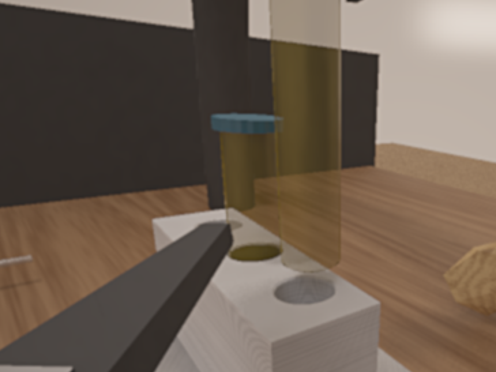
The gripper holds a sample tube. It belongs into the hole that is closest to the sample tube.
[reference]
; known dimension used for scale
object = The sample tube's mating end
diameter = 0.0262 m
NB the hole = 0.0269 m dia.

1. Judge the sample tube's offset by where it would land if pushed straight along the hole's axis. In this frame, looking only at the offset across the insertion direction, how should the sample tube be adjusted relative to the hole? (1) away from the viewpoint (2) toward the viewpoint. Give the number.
2

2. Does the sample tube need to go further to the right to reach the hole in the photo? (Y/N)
N
